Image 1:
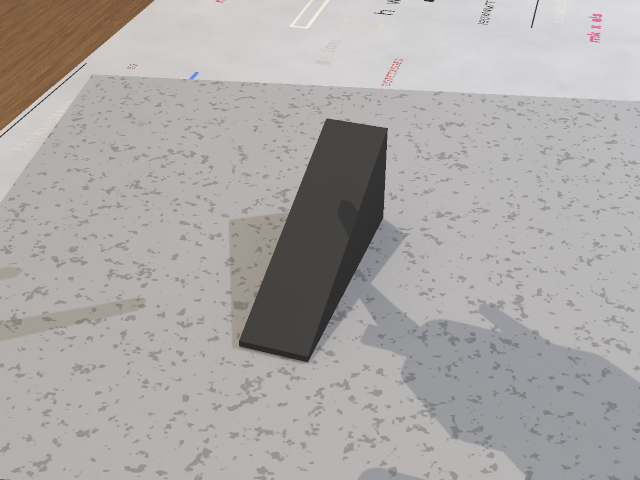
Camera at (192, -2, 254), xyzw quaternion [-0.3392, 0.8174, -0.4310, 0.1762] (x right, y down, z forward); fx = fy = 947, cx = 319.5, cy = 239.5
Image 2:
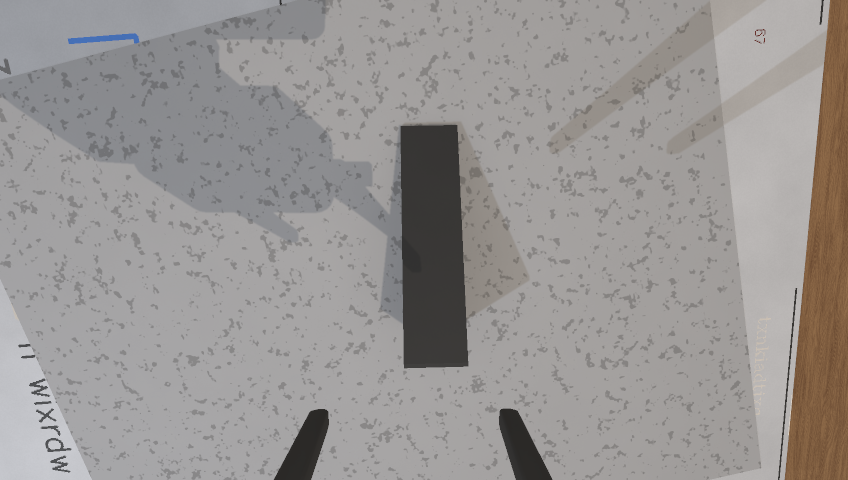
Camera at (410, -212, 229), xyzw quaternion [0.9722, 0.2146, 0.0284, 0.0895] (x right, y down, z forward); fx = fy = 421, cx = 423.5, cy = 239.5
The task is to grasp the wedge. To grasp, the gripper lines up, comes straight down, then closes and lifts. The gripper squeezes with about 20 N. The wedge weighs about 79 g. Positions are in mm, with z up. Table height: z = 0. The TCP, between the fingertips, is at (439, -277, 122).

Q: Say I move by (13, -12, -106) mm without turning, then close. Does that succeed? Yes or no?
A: Yes

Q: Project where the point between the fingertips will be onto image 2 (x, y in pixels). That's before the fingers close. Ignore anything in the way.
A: (427, 325)
